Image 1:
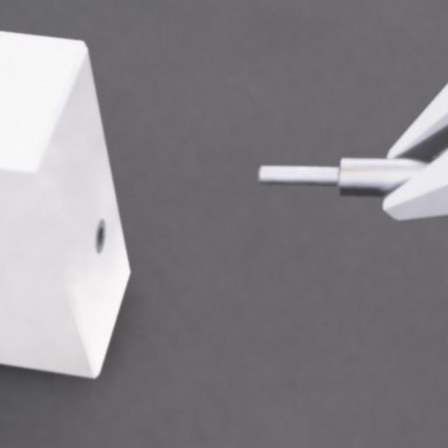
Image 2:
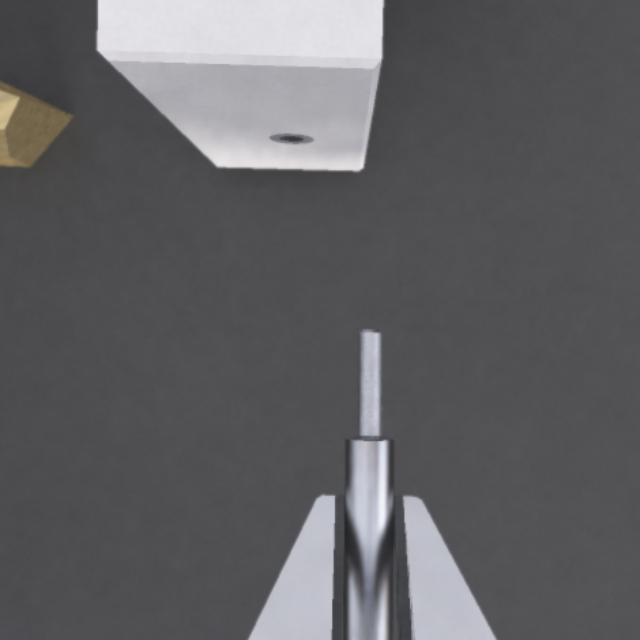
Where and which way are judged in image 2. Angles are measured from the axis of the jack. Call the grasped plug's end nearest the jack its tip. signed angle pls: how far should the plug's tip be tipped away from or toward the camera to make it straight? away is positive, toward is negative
-8°

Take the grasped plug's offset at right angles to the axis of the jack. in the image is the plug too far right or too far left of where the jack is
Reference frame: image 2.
too far right

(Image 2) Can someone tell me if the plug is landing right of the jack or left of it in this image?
It's landing right of it.

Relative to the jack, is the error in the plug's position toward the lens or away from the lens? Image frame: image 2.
Toward the lens
